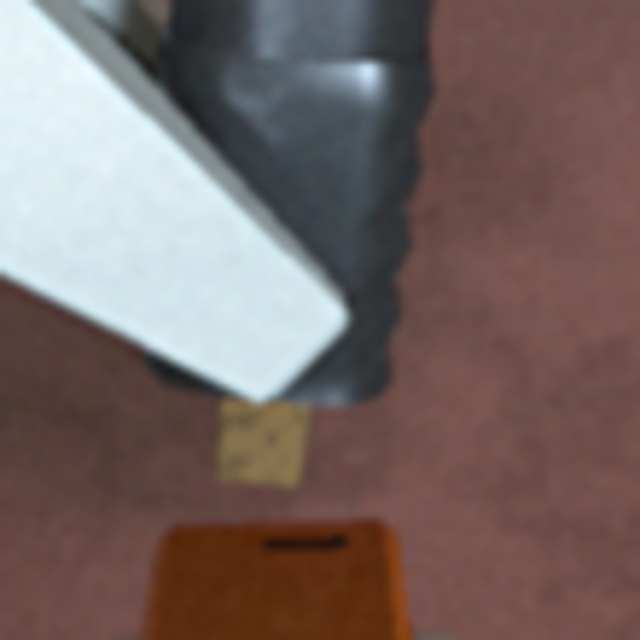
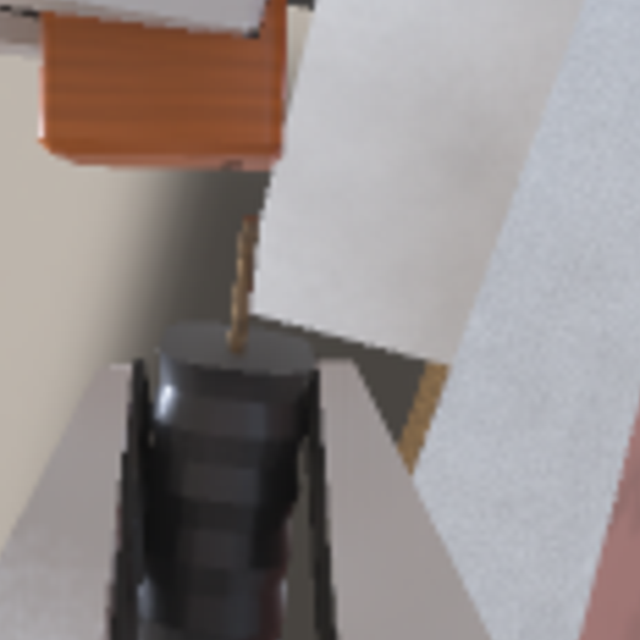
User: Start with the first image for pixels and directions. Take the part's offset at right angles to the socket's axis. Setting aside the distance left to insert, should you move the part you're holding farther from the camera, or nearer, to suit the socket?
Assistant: Nearer

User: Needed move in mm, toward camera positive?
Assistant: 2.0 mm

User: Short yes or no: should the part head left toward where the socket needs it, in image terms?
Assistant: No

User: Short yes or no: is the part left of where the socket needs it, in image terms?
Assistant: Yes

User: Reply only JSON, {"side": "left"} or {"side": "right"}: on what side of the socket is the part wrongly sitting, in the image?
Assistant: {"side": "left"}

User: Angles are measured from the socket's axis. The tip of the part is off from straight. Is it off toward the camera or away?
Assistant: away

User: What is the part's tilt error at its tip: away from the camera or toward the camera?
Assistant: The tip is off by 6° away from the camera.

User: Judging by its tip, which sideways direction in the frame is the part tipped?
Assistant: Left

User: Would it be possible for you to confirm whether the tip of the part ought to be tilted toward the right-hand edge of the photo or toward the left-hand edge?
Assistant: It ought to be tilted toward the right-hand edge.

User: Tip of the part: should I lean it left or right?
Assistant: Right.
